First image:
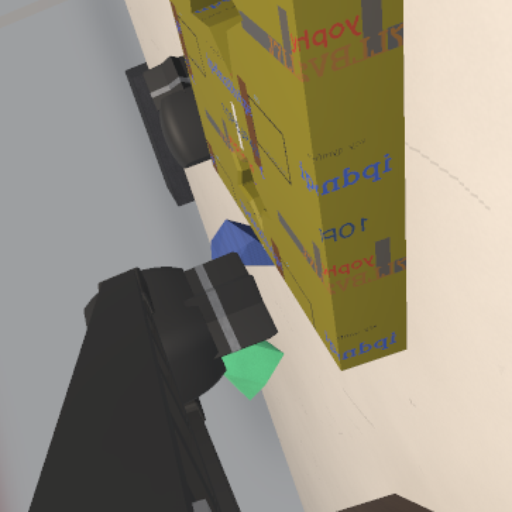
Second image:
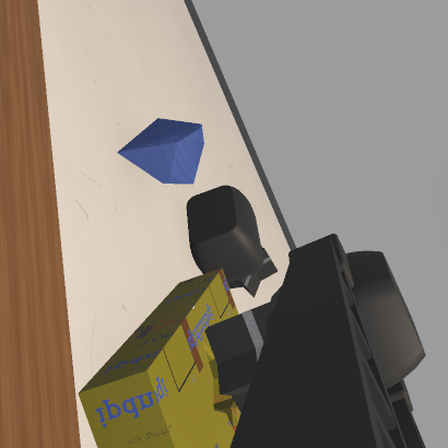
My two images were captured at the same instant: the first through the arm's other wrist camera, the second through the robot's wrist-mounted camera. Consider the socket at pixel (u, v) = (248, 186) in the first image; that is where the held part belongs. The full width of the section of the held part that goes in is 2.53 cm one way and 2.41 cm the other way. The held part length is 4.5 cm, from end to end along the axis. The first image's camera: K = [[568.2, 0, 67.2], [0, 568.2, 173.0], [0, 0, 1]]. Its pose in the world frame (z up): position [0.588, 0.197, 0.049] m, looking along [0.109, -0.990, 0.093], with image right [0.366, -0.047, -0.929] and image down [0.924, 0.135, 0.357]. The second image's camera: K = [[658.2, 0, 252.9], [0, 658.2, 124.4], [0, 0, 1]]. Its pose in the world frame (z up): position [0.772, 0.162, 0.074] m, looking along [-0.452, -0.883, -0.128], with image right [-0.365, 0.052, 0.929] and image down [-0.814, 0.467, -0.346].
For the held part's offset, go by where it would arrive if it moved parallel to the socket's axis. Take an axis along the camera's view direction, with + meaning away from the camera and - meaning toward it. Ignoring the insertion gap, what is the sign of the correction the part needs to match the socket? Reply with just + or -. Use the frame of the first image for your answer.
+
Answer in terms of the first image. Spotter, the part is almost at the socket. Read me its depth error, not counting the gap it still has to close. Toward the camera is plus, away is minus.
+9.2 mm
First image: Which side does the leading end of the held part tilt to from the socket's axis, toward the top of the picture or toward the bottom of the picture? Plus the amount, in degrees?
up, 2 degrees
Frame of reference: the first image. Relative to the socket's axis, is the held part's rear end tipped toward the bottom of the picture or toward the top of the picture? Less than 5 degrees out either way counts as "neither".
neither
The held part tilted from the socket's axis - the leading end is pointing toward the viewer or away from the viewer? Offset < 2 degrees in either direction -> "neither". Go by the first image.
toward
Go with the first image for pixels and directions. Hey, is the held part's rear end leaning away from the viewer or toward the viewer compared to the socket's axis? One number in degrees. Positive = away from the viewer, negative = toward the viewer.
2
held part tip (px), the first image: [258, 295]
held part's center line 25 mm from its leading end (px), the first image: [170, 330]
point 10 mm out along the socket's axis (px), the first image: [216, 199]
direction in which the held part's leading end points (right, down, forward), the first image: [0.91, -0.40, -0.13]
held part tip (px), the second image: [227, 369]
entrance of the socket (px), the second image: [224, 385]
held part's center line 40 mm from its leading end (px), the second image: [381, 309]
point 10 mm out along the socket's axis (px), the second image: [256, 375]
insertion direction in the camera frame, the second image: [-0.93, 0.35, 0.13]
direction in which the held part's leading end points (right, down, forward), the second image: [-0.91, 0.40, 0.13]
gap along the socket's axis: 0.0108 m
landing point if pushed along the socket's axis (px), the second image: [187, 382]
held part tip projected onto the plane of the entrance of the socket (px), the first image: [297, 282]
